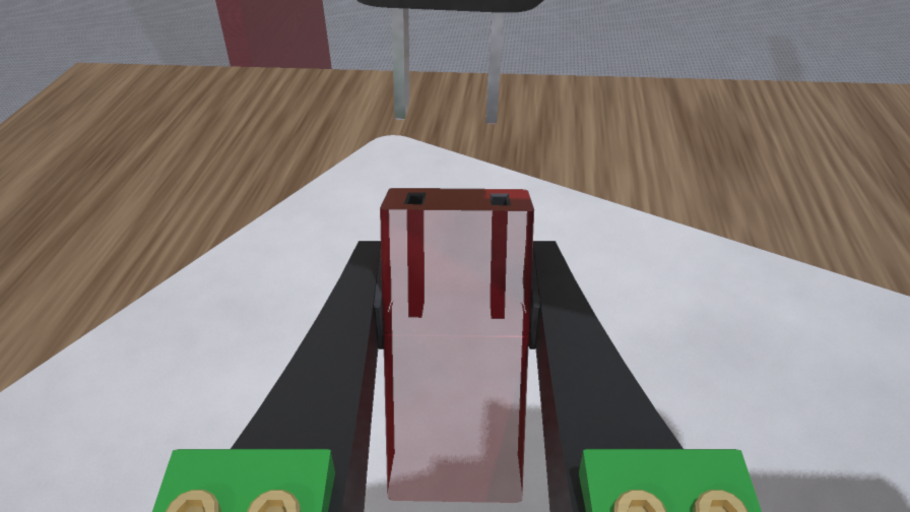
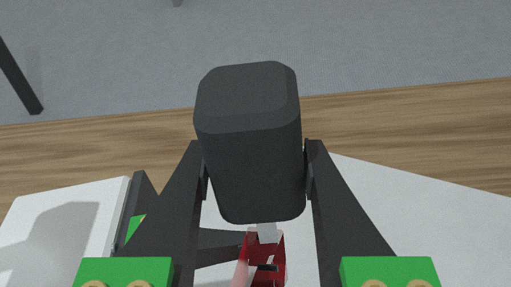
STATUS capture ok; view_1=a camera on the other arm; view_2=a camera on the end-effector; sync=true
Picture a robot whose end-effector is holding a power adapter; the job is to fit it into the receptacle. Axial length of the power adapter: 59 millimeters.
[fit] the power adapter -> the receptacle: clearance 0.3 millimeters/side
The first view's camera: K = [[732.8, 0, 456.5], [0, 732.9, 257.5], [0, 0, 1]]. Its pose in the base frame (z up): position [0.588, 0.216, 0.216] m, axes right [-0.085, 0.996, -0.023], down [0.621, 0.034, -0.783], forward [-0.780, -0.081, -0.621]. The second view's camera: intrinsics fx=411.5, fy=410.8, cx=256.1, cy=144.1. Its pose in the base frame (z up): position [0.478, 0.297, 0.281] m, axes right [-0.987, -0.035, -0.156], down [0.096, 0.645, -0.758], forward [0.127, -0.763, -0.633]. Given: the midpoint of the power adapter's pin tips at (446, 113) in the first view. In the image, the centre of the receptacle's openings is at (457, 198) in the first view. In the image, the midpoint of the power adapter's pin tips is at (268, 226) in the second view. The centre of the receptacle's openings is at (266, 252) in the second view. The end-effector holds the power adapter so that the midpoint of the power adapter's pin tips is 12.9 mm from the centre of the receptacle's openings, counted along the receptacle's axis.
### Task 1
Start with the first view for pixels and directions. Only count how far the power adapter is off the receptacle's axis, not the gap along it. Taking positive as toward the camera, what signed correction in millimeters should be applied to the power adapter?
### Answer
-2.0 mm
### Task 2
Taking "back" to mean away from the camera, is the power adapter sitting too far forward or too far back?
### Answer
too far forward
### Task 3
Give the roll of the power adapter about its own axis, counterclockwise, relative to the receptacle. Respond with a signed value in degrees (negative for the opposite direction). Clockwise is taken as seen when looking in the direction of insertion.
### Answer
-2
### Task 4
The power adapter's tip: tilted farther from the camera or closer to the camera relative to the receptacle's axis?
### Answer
farther
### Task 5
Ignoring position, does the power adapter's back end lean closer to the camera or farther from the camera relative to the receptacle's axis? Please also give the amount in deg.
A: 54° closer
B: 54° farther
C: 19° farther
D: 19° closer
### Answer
D
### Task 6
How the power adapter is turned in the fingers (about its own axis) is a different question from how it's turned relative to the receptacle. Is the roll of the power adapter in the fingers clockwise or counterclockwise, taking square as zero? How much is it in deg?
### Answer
0°
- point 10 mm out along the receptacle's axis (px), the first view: (458, 131)
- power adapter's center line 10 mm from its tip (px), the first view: (448, 44)
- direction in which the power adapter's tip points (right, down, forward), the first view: [-0.03, 0.80, 0.60]
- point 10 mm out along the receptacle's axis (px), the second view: (273, 235)
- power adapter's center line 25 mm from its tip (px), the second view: (260, 178)
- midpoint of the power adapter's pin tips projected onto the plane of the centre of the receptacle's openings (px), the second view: (261, 248)
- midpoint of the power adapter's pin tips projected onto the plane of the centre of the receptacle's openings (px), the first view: (446, 201)
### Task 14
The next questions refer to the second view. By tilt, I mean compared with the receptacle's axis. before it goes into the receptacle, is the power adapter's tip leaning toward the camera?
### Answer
no
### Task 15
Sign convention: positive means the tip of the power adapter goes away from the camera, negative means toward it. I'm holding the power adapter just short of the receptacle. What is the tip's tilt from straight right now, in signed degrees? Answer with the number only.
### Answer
8
